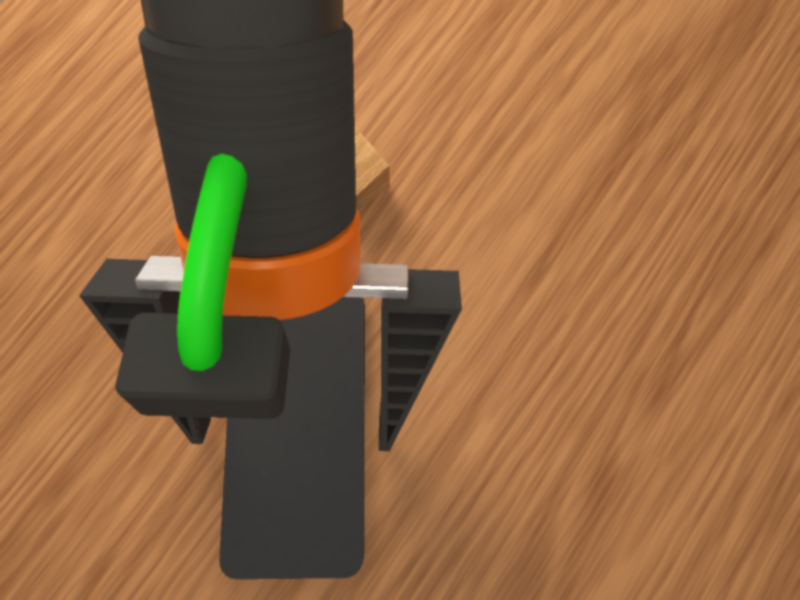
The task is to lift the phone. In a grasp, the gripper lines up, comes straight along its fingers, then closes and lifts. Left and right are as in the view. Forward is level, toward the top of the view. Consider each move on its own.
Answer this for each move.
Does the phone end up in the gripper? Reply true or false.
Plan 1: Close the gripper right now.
true
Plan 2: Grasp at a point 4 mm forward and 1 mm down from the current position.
true
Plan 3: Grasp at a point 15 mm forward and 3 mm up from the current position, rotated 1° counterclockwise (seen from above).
false
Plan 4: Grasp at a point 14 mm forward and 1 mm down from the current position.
true
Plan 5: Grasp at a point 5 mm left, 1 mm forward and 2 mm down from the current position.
true
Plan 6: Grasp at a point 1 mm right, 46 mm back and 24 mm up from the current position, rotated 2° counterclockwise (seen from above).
false
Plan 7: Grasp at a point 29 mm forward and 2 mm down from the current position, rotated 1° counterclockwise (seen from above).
true
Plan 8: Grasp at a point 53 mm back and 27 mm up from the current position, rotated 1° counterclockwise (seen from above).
false
